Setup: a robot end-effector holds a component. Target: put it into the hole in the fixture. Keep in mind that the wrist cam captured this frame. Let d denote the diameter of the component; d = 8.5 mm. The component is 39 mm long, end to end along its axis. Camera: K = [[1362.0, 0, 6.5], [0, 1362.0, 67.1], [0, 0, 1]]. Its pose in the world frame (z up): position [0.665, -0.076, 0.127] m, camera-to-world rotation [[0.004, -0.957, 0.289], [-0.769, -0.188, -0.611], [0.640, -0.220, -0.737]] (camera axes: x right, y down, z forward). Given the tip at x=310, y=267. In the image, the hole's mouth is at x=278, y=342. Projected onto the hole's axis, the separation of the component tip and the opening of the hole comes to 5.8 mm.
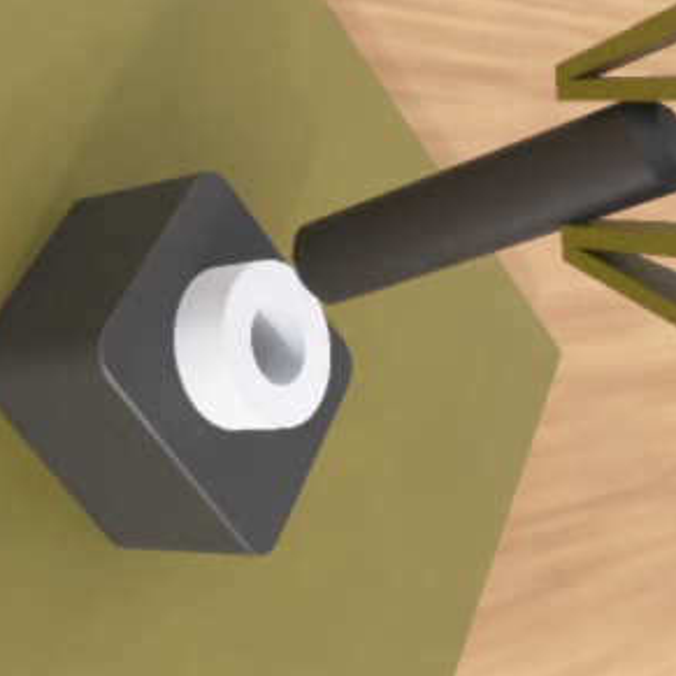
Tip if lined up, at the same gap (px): x=324, y=338
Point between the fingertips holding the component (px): x=572, y=160
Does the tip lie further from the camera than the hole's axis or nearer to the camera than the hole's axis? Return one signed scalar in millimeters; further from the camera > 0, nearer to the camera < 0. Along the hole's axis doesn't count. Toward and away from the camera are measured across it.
0
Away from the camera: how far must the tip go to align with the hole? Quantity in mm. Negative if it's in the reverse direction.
0
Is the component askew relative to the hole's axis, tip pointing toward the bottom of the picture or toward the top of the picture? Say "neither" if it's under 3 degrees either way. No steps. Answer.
Down
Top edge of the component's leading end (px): x=302, y=241
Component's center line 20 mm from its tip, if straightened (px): x=489, y=242
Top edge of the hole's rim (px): x=272, y=300
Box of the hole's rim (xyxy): [250, 300, 305, 385]
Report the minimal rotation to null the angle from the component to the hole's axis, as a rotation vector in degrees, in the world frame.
[1, -9, 0]
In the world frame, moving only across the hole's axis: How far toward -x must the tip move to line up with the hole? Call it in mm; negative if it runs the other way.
7
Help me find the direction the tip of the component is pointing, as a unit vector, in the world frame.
[-0.16, -0.02, -0.99]
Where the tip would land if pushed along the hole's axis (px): x=265, y=273
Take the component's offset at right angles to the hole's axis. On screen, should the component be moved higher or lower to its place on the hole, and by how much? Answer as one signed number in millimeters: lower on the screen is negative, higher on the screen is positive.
-7 mm
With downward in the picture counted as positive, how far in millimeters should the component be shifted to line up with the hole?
+7 mm
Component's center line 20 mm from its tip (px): x=480, y=206
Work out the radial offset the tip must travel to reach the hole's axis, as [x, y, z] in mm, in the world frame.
[-7.0, -1.5, 0.0]
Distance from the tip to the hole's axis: 7 mm
